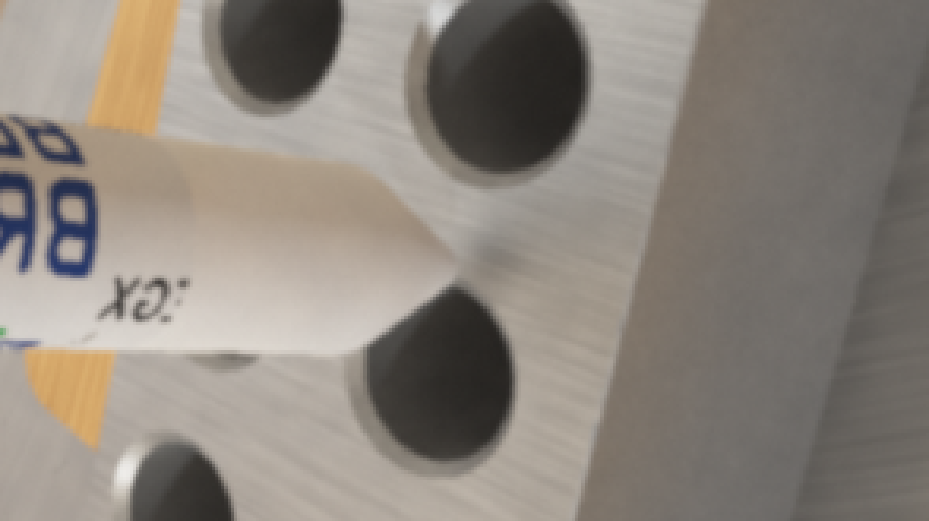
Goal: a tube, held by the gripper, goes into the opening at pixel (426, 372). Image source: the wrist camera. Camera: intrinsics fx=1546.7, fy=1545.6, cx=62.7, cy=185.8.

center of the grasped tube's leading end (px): [438, 266]
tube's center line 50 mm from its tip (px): [145, 242]
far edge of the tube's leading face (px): [420, 269]
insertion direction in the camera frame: [0.77, -0.01, 0.64]
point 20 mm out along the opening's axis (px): [324, 386]
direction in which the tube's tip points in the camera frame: [0.77, 0.08, 0.63]
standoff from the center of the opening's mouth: 4.4 mm
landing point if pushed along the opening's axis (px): [459, 265]
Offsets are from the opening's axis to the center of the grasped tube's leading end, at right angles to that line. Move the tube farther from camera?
Yes
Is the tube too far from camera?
No
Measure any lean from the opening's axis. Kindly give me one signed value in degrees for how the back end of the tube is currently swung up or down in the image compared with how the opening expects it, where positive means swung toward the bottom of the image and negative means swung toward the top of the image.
-5°
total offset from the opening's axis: 15.1 mm
